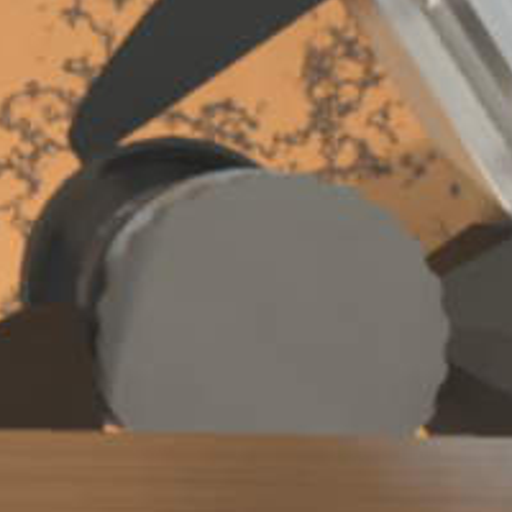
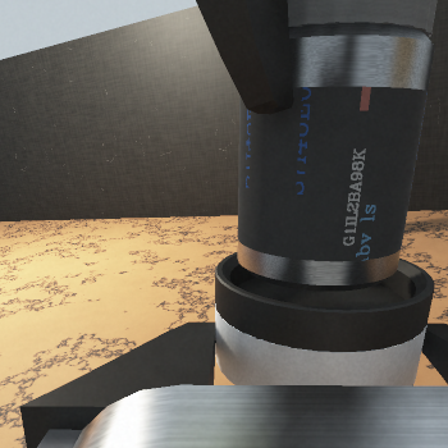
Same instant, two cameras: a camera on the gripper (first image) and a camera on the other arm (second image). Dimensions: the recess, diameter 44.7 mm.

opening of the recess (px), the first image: (170, 289)
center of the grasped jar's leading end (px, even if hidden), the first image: (186, 293)
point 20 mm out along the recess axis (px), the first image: (188, 301)
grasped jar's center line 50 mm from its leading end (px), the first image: (255, 334)
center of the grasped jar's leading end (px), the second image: (314, 267)
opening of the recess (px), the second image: (320, 269)
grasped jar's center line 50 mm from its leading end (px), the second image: (336, 21)
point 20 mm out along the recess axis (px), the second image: (328, 185)
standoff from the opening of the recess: 1.2 mm
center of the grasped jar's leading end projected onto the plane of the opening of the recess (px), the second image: (314, 271)
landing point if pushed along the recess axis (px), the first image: (185, 292)
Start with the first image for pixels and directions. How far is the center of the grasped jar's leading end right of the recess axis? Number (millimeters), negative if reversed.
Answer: 2.7
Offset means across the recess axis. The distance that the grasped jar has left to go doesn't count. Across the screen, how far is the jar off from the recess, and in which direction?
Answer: 2.7 mm to the right
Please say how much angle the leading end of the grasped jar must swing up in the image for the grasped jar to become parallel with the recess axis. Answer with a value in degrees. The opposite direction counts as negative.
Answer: 0
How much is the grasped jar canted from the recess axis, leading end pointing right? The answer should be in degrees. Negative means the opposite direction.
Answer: 0
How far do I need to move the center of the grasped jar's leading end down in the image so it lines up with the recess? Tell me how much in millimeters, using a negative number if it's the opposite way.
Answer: -0.5
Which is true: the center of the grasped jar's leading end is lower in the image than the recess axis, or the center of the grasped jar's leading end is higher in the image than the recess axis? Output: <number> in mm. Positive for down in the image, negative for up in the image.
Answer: 0.5
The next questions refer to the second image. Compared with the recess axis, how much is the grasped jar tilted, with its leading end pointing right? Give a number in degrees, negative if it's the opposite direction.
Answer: 0
